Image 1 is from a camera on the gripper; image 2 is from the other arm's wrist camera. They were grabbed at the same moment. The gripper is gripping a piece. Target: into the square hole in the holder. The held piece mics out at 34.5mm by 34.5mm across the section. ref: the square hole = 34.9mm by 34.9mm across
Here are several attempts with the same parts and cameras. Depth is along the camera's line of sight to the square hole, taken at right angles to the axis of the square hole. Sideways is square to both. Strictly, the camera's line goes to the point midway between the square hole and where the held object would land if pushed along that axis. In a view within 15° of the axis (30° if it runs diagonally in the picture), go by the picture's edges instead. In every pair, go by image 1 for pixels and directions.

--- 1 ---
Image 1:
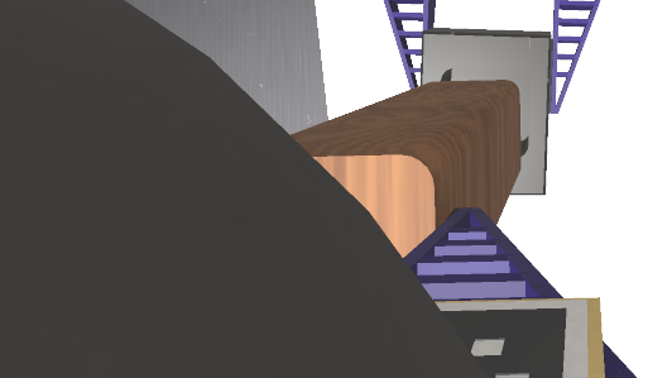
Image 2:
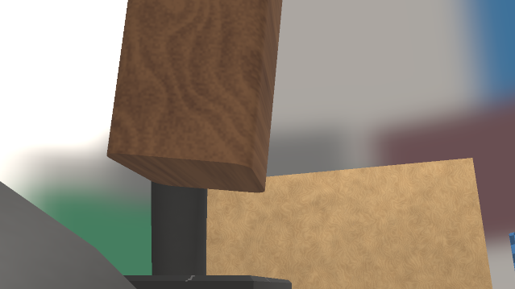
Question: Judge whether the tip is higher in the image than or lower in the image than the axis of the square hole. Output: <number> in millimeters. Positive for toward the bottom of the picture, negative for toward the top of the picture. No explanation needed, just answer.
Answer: 0
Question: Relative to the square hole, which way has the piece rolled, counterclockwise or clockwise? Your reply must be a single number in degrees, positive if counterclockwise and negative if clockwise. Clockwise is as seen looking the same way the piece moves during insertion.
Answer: 3.3
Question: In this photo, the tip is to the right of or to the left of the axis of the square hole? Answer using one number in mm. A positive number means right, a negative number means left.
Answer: -2
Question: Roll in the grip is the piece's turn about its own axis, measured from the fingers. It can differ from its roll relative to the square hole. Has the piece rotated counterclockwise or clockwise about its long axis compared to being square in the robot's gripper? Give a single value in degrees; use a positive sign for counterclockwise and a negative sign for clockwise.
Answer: 0.0

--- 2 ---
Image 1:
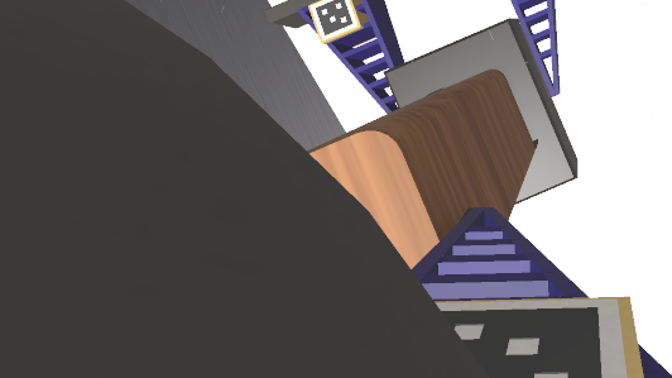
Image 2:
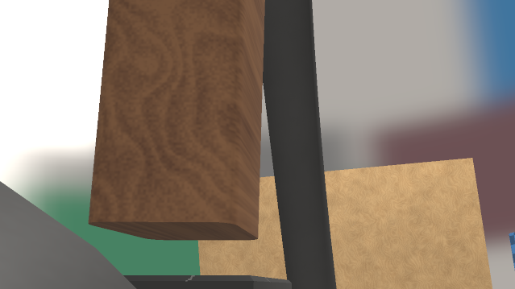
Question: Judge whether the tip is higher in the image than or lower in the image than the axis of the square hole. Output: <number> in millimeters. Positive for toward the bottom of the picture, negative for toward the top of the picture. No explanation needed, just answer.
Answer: 0
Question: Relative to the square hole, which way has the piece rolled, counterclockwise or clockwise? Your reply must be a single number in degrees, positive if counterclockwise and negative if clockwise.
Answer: 0.0
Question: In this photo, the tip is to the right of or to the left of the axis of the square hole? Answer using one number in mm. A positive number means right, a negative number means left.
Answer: 0
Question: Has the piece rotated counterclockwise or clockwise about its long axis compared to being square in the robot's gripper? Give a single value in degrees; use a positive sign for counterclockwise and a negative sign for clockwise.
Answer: 21.8

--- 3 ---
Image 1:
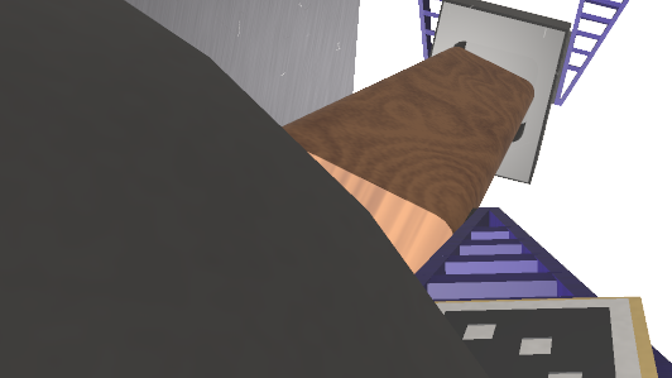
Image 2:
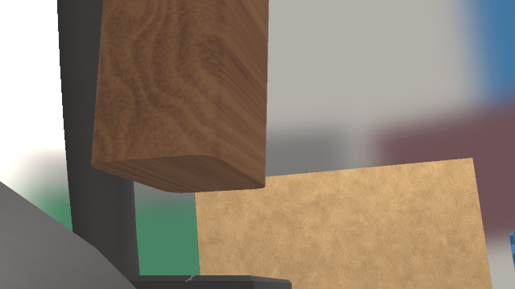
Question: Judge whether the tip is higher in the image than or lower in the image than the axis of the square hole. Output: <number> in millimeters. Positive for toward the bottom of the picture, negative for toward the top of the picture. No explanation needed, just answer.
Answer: 0
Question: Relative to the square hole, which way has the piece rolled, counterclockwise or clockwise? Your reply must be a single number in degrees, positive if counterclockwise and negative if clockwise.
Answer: -12.6
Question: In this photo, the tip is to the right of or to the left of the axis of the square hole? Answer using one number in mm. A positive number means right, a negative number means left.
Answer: 0
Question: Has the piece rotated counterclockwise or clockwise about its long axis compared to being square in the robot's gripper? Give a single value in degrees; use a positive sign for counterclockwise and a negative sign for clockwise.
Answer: -27.8

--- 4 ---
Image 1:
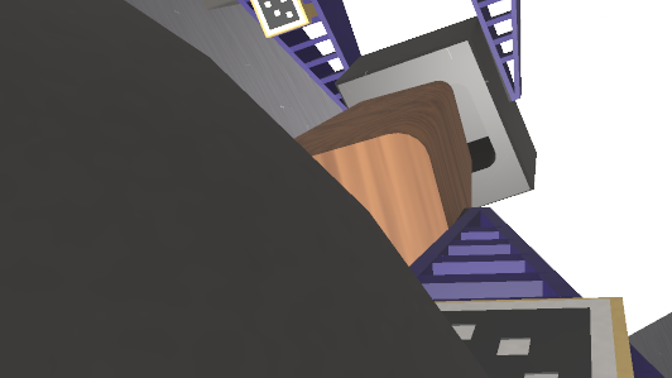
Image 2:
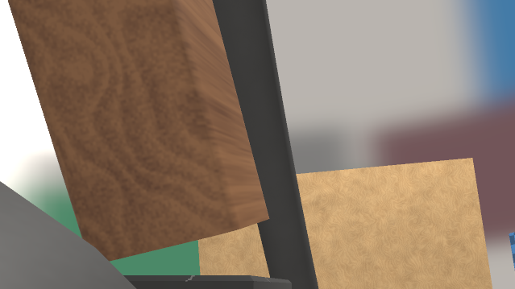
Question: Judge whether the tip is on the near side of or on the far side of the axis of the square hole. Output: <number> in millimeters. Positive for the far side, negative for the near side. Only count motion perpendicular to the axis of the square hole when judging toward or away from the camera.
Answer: -1
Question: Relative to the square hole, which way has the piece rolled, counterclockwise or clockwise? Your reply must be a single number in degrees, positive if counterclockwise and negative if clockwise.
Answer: -6.1
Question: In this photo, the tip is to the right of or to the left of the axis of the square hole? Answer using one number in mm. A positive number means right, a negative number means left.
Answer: -7
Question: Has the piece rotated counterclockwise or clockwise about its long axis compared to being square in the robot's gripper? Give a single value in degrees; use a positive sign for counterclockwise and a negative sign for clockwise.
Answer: 13.8

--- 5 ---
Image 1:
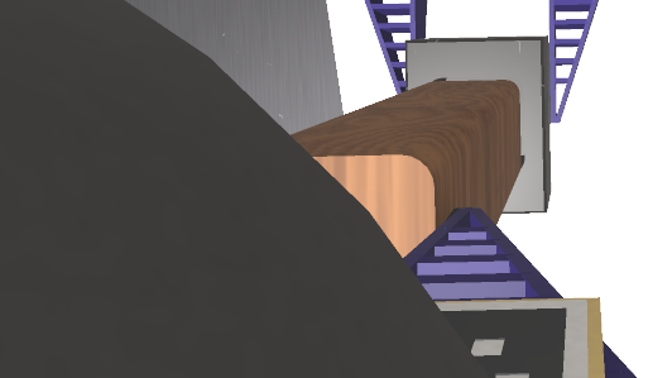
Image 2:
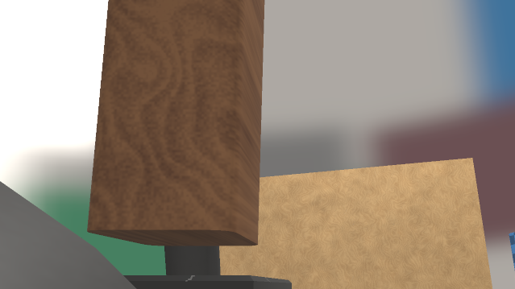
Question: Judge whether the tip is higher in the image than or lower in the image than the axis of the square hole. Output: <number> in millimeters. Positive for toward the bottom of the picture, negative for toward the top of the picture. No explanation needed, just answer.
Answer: 0
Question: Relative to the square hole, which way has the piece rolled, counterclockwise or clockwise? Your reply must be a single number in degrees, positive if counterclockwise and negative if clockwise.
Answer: 0.0
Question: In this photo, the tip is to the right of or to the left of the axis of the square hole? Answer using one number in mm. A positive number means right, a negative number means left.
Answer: 0
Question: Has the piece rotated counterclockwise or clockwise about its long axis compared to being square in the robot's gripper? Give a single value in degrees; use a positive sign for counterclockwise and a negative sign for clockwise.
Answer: 0.0
